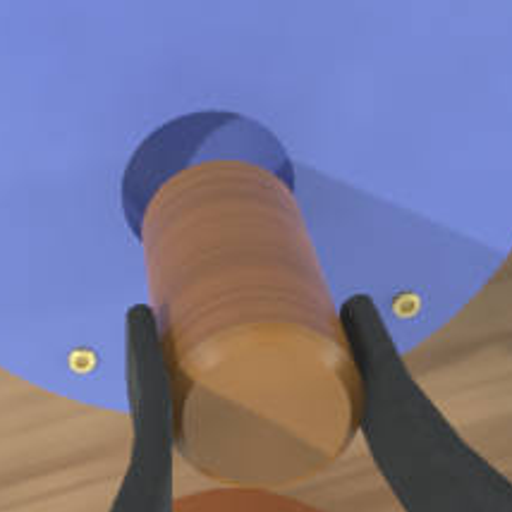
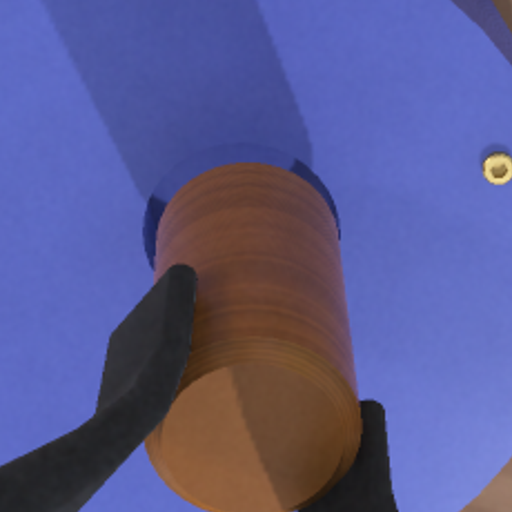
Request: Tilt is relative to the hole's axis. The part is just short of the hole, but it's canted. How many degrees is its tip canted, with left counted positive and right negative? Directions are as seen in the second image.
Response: +2°
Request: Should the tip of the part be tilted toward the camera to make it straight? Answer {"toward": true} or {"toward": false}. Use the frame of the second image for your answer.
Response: {"toward": false}
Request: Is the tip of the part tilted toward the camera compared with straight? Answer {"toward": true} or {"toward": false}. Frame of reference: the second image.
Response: {"toward": true}
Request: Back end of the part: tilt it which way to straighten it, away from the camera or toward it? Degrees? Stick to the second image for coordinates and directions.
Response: Toward the camera, 2°
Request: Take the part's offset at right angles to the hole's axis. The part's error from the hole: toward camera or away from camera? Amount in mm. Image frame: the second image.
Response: Toward camera, 2.6 mm.
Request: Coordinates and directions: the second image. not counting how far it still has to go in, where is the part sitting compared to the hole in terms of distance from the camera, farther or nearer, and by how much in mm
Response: nearer, 2.6 mm
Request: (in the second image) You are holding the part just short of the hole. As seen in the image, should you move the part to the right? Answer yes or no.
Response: No
